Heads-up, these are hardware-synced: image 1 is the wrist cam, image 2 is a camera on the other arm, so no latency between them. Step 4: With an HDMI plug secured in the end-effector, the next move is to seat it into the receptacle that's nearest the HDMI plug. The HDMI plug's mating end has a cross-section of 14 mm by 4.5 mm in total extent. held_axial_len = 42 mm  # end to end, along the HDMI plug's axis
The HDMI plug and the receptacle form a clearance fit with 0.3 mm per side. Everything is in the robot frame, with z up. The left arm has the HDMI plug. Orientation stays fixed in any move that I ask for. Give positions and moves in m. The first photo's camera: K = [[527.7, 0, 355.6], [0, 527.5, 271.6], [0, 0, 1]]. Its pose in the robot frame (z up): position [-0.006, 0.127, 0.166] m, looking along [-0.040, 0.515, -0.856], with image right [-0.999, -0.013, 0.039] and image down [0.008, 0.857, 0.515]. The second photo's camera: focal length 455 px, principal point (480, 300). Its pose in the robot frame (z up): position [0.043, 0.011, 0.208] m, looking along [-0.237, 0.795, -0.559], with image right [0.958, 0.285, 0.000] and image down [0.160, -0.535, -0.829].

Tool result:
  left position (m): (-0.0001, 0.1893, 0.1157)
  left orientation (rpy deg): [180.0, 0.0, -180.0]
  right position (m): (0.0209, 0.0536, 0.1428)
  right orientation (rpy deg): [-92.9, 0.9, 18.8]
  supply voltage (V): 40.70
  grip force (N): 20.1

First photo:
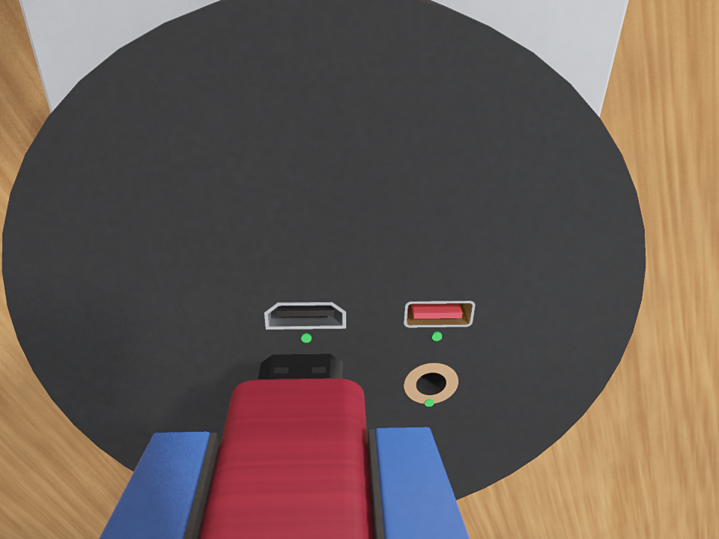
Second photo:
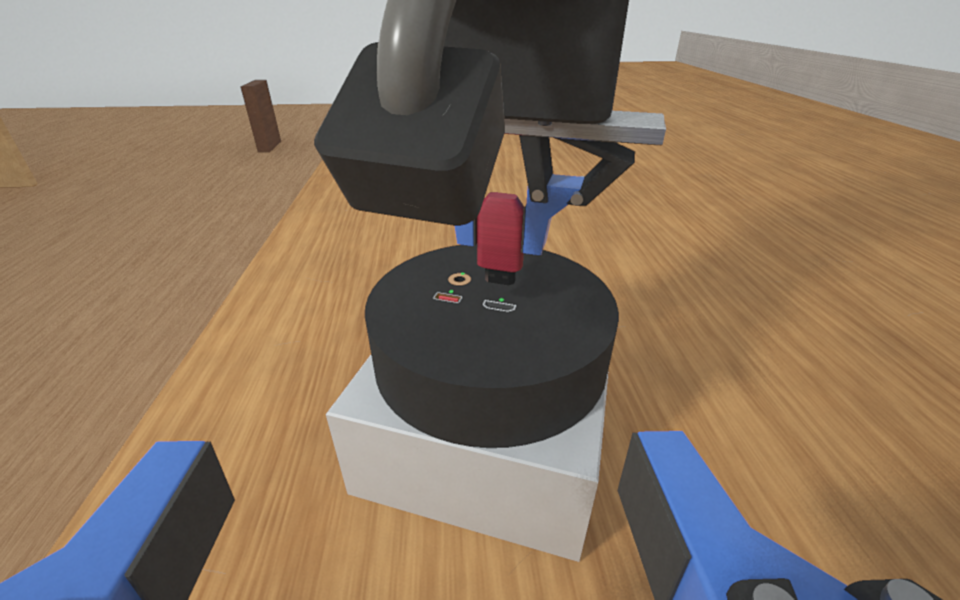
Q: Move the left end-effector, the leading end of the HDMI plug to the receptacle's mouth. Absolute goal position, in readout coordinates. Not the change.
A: (-0.0001, 0.1892, 0.1018)
